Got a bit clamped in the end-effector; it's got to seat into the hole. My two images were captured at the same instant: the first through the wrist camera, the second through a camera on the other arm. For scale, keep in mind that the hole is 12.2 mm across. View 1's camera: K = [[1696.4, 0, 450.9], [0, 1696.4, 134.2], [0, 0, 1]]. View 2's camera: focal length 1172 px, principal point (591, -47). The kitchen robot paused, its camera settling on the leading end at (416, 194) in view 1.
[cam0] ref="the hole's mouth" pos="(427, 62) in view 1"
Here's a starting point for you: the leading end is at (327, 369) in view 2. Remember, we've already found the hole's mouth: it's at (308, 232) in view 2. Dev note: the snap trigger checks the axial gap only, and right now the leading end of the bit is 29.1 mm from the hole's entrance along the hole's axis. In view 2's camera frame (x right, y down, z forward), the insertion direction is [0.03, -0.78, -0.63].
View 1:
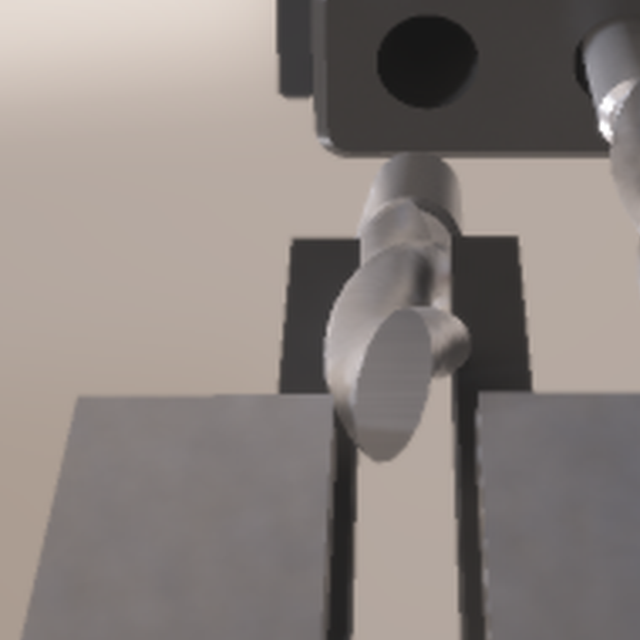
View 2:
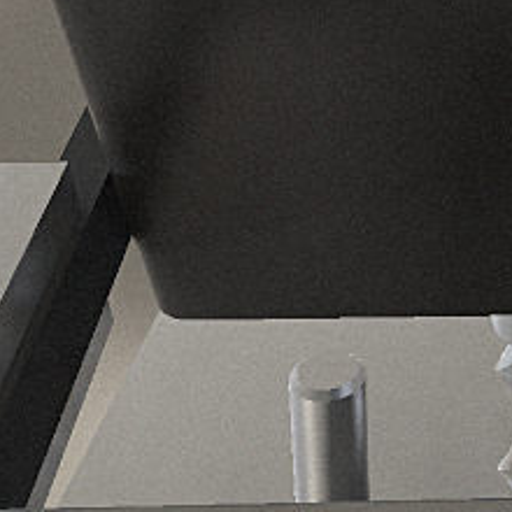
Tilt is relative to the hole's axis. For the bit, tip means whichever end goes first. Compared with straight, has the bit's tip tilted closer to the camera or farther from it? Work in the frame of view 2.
Farther from the camera.
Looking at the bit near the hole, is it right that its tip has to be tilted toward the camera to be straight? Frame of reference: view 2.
Yes
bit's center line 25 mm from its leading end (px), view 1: (411, 232)
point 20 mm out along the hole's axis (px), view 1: (430, 136)
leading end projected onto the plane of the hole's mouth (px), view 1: (414, 79)
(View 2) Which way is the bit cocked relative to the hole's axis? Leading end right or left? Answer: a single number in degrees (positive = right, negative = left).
7
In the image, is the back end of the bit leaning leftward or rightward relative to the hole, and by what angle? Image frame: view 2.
Leftward, 7°
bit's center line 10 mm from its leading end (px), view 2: (330, 436)
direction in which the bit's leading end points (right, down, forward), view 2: [0.04, -0.95, -0.32]
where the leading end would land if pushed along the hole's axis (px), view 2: (296, 216)
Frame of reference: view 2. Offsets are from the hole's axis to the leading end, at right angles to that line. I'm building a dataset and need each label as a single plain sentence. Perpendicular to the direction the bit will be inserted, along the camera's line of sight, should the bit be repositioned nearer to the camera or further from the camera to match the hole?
It should be repositioned nearer to the camera.
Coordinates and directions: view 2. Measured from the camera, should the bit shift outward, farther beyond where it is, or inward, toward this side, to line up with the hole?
Inward
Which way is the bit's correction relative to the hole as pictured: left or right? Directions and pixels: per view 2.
Right
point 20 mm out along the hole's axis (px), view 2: (329, 342)
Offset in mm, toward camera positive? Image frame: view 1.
-2.2 mm
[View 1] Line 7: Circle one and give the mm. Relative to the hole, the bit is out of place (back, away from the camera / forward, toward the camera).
Back, away from the camera, 2.2 mm
